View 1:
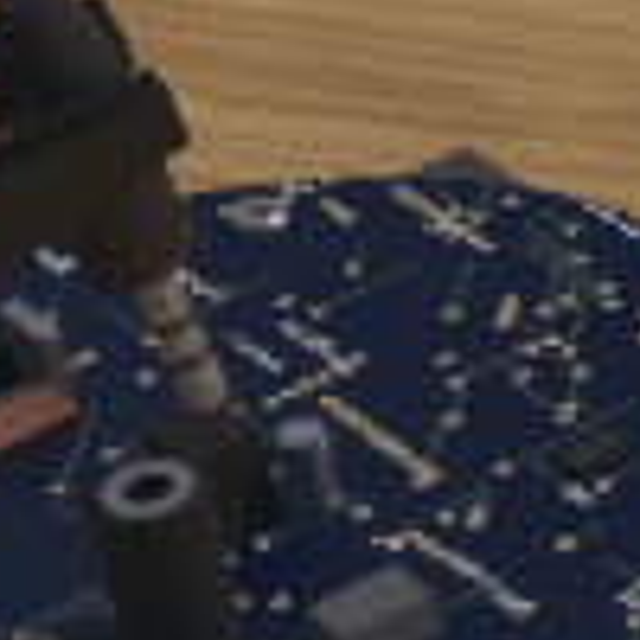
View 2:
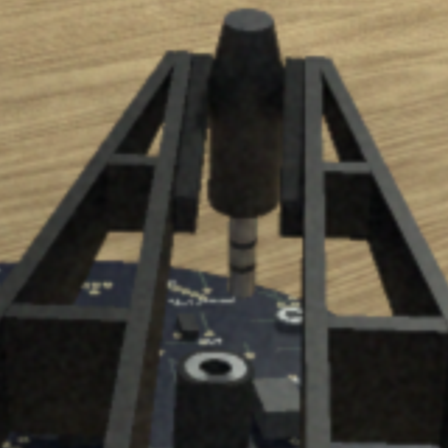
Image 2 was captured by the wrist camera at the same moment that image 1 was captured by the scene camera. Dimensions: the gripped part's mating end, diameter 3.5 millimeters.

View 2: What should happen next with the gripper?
Swing the gripped part's rear end 2° right and 10° farther from the camera, pivoting on its tip. Shift the gripped part 2.5 mm left and 5.7 mm closer to the camera. Then guide it straight in.
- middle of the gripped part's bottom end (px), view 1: x=209, y=401
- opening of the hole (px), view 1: x=148, y=488
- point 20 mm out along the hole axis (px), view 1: x=96, y=273
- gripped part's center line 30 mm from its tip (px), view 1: x=64, y=84
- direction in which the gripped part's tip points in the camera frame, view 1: [0.28, 0.77, 0.57]
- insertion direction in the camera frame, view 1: [0.12, 0.82, 0.56]
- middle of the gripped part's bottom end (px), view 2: x=241, y=293
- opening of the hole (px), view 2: x=215, y=367
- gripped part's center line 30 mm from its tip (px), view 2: x=247, y=83
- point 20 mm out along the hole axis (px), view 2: x=225, y=218
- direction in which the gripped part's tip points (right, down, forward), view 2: [-0.05, 0.89, 0.46]
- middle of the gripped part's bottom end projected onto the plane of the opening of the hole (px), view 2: x=237, y=346
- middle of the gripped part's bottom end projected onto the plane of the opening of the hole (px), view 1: x=227, y=480

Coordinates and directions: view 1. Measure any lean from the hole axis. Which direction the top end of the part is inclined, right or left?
It is inclined to the left.

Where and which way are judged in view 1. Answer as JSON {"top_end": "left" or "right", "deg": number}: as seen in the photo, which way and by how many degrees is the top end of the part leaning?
{"top_end": "left", "deg": 10}
